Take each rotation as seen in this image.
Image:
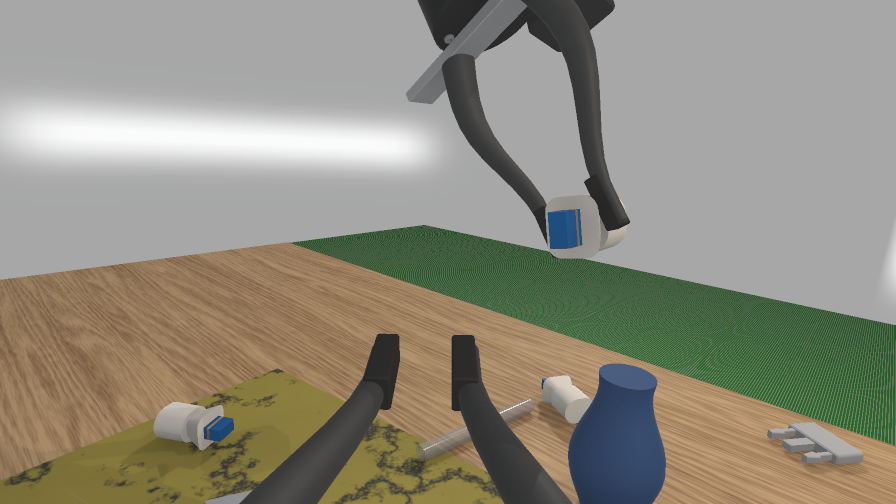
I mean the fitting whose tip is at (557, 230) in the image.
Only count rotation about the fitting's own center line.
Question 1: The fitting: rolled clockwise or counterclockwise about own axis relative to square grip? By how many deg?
Clockwise, 23.3°
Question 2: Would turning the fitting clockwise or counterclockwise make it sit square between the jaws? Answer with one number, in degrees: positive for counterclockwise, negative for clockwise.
23.3
